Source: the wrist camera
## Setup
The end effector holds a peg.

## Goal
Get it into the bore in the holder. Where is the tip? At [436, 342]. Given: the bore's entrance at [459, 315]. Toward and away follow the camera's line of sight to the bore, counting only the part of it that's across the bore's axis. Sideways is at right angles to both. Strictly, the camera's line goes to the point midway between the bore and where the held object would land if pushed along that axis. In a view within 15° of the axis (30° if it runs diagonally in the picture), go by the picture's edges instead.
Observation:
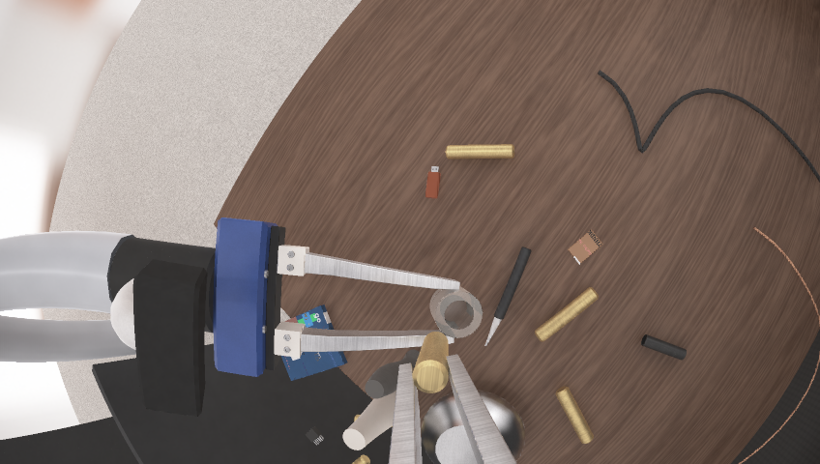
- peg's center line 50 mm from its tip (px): [432, 364]
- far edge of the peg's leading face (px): [440, 350]
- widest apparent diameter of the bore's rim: 30 px
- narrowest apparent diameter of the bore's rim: 28 px
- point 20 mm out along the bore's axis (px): [465, 322]
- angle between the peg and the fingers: 25°
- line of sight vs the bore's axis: 16°
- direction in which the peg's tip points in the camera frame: [0.09, 0.13, 0.99]
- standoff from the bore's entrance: 11.4 mm
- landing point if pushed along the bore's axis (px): [433, 337]
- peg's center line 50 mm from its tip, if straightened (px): [448, 372]

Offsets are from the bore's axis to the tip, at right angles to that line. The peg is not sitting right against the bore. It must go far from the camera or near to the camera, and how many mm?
Near to the camera, by 4.2 mm.

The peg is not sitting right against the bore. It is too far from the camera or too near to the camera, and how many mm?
Too far from the camera, by 4.2 mm.

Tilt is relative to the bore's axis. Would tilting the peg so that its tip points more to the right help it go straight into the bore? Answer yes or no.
no

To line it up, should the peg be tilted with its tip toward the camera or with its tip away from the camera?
Tilt it 9° with its tip toward the camera.

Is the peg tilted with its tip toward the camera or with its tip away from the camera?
It's tilted 9° with its tip away from the camera.
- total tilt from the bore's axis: 10°
